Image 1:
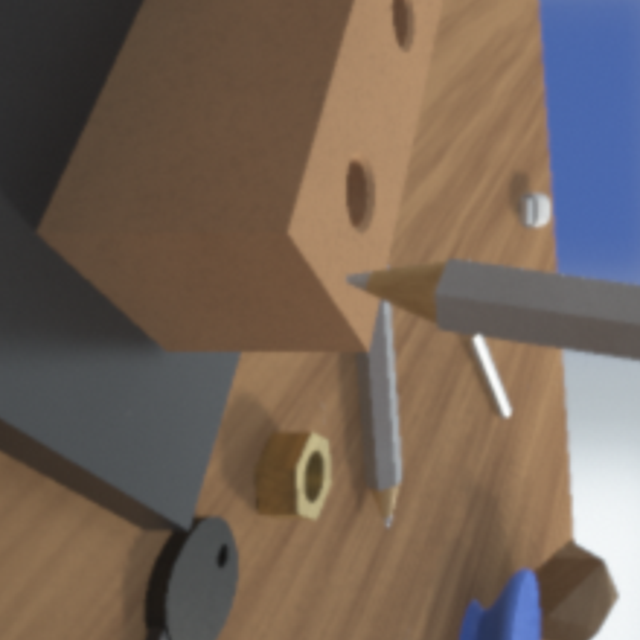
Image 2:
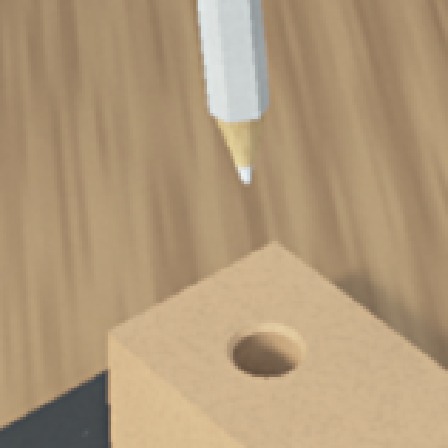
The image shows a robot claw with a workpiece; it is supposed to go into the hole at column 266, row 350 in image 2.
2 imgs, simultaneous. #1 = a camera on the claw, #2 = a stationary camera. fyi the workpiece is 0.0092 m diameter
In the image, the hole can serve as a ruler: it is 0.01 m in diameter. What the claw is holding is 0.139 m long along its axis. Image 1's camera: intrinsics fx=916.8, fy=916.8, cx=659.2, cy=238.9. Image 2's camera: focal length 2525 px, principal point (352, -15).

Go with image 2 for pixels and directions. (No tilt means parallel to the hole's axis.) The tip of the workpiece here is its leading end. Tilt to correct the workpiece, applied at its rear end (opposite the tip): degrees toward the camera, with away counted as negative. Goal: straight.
9.0°
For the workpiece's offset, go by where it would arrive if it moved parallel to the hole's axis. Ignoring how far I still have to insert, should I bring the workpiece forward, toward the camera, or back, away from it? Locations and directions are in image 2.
I should bring it forward.
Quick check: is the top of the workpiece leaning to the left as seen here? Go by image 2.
Yes.
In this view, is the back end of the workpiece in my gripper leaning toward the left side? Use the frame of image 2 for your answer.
Yes
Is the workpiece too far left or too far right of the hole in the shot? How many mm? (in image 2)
Left, 3 mm
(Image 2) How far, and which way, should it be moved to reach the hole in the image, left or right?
3 mm right
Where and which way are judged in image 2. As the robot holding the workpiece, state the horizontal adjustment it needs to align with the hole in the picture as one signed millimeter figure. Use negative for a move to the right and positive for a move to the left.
-3 mm
